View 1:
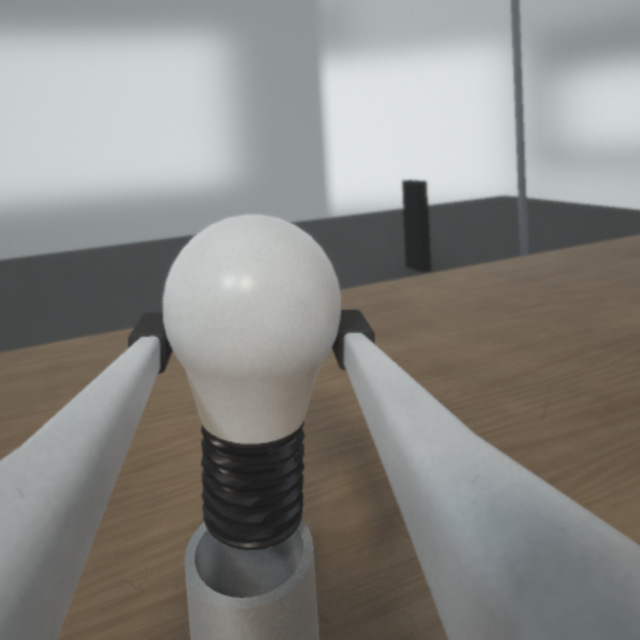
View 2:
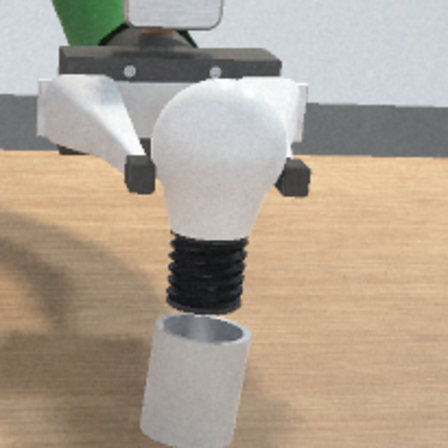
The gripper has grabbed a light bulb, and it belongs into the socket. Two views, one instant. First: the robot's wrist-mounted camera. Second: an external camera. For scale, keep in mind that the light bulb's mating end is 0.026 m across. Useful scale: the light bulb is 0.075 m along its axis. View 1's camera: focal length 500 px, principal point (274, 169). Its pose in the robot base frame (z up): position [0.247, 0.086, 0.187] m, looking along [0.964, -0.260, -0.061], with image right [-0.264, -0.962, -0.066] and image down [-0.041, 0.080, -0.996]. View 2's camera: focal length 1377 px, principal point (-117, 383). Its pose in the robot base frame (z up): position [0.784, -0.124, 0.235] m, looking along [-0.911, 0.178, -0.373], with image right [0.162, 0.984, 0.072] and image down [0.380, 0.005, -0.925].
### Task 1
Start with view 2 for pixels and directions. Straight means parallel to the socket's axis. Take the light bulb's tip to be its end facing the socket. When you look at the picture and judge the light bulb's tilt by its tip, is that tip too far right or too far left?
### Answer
The tip is too far right.
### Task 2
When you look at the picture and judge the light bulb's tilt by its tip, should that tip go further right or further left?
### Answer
The tip should go further left.
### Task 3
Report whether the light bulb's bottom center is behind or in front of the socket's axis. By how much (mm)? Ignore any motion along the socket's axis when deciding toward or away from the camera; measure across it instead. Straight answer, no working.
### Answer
in front, 1 mm
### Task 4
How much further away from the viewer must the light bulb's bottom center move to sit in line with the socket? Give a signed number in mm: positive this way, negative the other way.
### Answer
1
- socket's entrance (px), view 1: (249, 548)
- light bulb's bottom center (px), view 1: (253, 512)
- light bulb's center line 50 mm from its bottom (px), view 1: (252, 317)
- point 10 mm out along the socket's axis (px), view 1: (246, 510)
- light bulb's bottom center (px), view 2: (202, 304)
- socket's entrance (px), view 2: (203, 328)
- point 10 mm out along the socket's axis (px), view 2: (207, 300)
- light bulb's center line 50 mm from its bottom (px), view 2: (217, 158)
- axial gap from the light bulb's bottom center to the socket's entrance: 9 mm
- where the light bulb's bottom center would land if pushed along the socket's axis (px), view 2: (198, 328)
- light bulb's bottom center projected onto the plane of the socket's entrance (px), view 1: (255, 545)
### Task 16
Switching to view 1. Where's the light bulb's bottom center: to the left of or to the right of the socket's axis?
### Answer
right
